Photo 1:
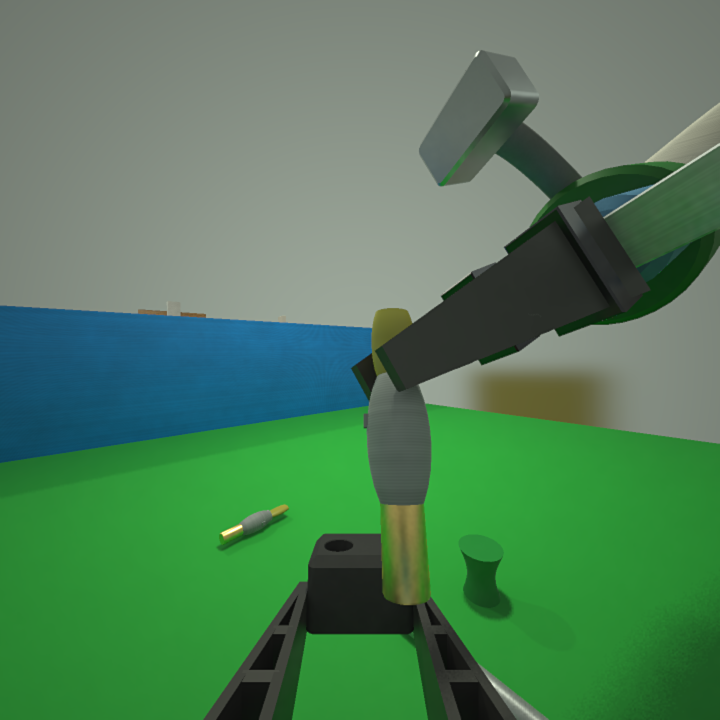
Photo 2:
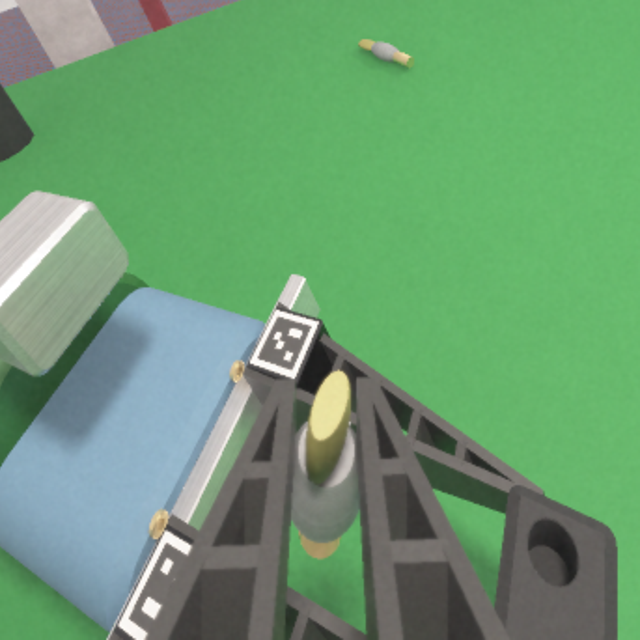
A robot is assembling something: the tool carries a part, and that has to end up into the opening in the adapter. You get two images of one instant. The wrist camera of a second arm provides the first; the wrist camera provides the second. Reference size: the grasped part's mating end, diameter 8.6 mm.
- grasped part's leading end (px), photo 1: [406, 595]
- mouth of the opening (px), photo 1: [338, 544]
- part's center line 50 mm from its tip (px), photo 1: [393, 342]
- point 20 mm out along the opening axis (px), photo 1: [339, 477]
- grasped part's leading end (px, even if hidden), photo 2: [320, 526]
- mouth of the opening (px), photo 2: [552, 551]
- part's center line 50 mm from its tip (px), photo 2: [328, 427]
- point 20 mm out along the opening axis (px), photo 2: [561, 511]
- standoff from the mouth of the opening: 7.9 mm
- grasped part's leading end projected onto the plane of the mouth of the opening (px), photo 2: [325, 541]
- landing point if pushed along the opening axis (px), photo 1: [408, 647]
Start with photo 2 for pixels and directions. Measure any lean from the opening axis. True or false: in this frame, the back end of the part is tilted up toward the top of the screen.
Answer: False
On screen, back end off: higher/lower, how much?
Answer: Lower, 4°
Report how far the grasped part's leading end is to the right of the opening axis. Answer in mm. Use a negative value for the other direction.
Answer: -44.1
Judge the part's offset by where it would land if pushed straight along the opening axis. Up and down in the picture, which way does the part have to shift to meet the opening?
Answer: Down
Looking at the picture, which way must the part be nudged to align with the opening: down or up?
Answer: Down
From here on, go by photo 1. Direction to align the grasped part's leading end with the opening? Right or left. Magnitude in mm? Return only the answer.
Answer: left, 15.5 mm
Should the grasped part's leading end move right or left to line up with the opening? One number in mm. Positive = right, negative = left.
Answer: -15.5
